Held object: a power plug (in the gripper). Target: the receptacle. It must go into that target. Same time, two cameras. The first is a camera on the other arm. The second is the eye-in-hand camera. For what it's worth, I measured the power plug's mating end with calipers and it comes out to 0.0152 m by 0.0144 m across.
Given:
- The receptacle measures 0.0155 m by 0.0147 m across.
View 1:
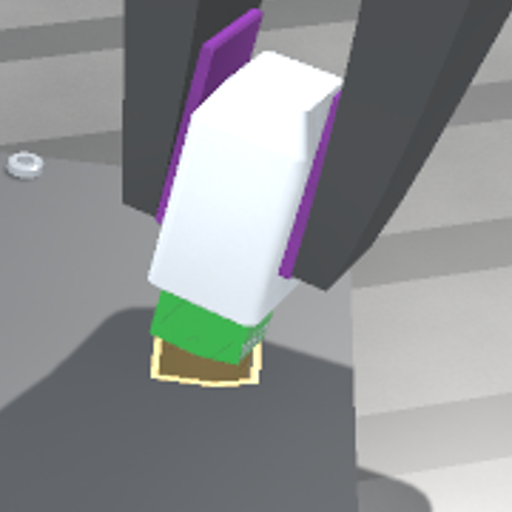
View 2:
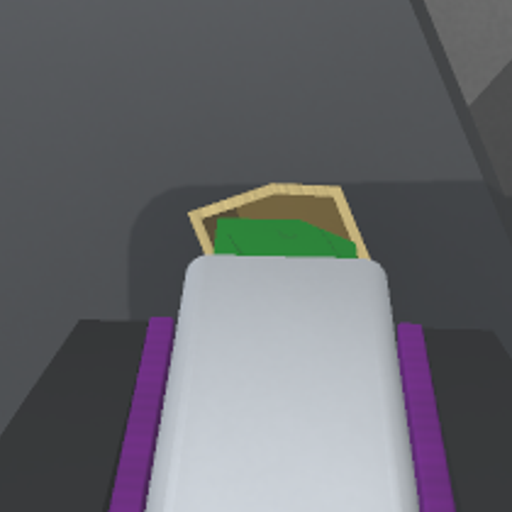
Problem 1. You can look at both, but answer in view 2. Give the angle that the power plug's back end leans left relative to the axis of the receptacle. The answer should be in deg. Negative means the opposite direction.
-5
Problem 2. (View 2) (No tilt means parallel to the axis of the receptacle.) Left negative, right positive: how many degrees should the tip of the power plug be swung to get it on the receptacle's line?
5°
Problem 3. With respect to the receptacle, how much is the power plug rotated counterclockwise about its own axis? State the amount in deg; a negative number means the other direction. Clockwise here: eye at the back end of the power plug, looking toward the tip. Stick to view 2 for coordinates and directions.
-23
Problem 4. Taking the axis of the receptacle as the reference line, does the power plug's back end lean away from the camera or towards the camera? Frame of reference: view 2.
Towards
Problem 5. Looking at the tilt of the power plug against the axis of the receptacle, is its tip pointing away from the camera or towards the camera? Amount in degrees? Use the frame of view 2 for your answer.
Away, 3 degrees
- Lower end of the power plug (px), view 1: (210, 333)
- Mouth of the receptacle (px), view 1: (206, 354)
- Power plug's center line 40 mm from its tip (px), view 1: (273, 118)
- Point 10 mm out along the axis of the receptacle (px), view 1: (215, 303)
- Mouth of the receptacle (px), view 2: (289, 263)
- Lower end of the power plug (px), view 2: (286, 290)
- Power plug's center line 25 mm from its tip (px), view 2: (282, 505)
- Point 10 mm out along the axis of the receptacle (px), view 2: (280, 333)
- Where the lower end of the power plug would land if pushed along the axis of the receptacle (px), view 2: (289, 263)
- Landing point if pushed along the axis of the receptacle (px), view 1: (206, 354)
